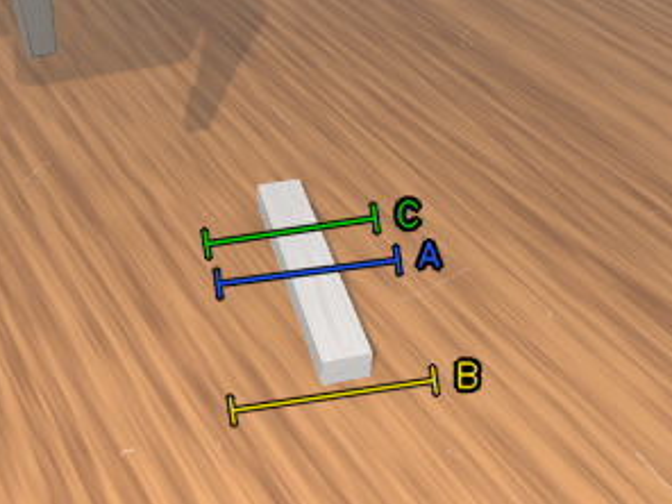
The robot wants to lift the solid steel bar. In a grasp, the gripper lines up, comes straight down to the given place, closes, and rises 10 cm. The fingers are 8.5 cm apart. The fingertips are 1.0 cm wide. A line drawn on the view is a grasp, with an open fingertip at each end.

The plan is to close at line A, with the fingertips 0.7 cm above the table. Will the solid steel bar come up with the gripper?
Yes.
